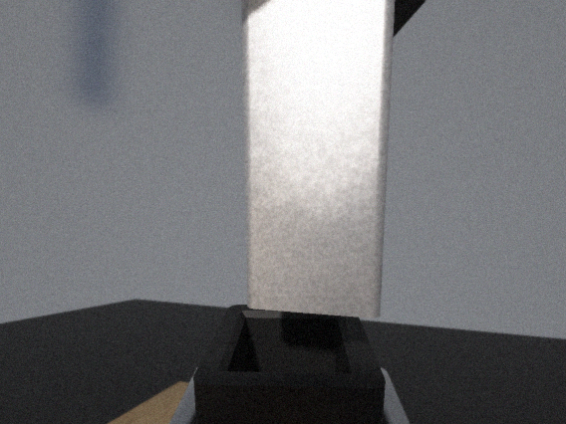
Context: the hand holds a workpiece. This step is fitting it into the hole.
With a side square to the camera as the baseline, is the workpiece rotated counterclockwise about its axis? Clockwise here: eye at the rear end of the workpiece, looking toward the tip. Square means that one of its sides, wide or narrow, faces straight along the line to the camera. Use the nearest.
no

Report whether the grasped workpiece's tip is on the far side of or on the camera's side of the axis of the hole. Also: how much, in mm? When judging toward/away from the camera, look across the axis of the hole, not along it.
camera's side, 3.4 mm

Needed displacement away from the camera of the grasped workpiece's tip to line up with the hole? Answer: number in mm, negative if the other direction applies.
3.4

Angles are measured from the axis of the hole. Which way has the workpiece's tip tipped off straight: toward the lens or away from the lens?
Toward the lens, by 3°.

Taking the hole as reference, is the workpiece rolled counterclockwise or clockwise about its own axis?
clockwise

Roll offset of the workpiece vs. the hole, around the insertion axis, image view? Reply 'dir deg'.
cw 10

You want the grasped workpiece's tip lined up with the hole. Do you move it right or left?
left
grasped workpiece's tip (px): (317, 292)
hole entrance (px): (290, 336)
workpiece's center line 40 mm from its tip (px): (321, 47)
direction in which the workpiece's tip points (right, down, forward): [0.00, 0.99, 0.15]
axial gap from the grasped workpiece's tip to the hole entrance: 10.5 mm
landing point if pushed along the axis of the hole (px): (316, 346)
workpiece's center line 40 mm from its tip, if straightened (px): (322, 41)
